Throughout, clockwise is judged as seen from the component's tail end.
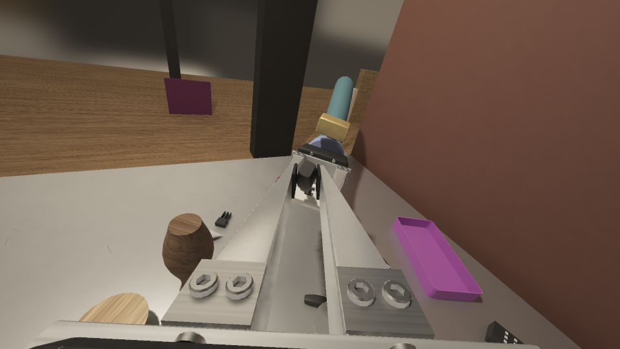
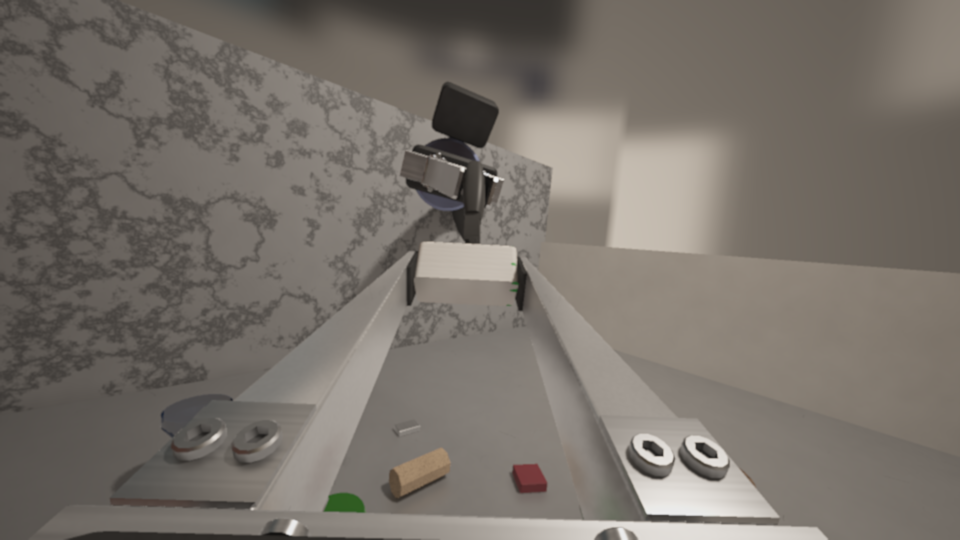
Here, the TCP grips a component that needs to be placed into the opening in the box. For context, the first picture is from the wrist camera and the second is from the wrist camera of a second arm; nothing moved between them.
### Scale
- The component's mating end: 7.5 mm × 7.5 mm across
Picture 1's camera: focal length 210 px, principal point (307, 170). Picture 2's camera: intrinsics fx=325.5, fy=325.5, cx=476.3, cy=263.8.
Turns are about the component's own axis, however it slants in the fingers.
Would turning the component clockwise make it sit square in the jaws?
No

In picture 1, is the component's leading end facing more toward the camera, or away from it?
Away

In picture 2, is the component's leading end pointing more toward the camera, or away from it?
Toward

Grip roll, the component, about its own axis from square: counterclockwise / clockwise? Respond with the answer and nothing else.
Clockwise
